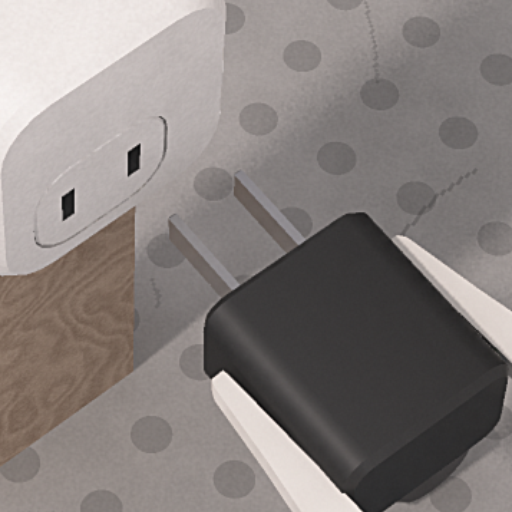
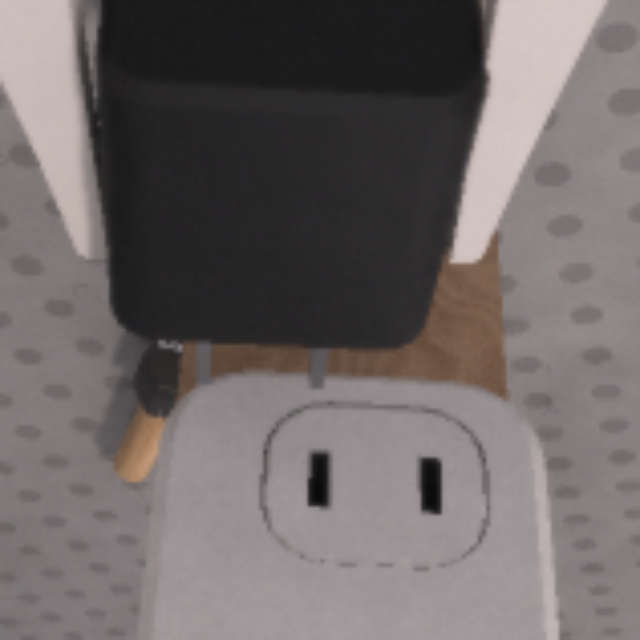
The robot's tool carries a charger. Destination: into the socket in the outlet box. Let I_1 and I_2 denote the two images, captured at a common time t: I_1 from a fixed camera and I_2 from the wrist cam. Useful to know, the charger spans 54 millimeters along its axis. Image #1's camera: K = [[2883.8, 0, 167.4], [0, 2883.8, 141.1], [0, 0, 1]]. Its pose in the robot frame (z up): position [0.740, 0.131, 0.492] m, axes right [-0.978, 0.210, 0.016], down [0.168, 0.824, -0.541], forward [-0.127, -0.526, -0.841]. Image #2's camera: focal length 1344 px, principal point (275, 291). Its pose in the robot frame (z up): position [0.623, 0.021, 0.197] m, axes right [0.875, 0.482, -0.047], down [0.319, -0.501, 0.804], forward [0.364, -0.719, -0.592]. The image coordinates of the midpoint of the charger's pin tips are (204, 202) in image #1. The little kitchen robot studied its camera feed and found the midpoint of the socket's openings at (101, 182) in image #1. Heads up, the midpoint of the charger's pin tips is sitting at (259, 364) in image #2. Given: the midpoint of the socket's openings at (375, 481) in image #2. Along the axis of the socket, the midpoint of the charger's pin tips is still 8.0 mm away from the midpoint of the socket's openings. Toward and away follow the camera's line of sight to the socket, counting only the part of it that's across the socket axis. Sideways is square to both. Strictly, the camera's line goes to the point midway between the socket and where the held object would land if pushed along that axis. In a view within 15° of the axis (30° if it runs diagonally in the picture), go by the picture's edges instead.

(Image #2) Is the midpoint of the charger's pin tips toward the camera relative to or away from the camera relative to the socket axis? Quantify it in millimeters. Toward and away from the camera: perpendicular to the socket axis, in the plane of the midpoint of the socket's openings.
away, 9.0 mm
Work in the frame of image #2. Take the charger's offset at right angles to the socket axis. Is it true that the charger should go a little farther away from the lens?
No
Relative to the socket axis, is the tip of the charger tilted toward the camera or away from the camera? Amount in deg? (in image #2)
0°
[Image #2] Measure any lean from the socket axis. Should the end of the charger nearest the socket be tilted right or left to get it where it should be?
right
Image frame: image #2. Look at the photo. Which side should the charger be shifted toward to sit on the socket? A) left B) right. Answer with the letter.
B
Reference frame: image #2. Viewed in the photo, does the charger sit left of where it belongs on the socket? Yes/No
Yes
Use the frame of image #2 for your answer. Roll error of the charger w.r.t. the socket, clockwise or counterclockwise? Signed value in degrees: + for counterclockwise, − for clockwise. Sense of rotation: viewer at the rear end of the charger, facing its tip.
2
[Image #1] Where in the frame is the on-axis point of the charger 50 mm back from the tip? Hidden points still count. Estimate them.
(412, 434)
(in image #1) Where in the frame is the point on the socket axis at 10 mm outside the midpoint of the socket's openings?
(143, 226)
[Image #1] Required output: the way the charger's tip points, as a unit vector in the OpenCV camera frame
[-0.61, -0.67, 0.42]
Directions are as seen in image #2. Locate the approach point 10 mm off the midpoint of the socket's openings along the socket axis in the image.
(382, 437)
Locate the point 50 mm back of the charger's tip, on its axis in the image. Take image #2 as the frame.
(291, 39)
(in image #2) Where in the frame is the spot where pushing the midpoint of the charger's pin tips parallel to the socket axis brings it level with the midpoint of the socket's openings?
(258, 401)
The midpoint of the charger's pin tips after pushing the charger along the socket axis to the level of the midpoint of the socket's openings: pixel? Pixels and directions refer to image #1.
(170, 168)
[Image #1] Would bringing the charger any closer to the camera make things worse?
No
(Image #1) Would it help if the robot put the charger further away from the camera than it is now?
No
